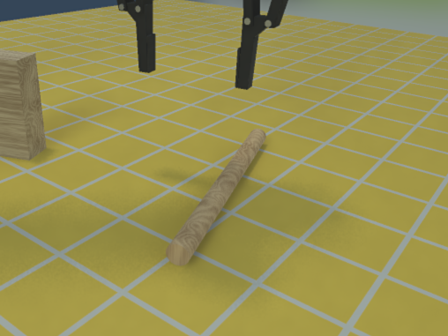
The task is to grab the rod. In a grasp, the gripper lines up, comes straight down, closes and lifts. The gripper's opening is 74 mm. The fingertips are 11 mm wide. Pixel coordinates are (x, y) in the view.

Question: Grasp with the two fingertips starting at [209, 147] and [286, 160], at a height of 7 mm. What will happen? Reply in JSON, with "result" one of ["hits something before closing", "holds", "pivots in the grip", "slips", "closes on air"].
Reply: {"result": "holds"}
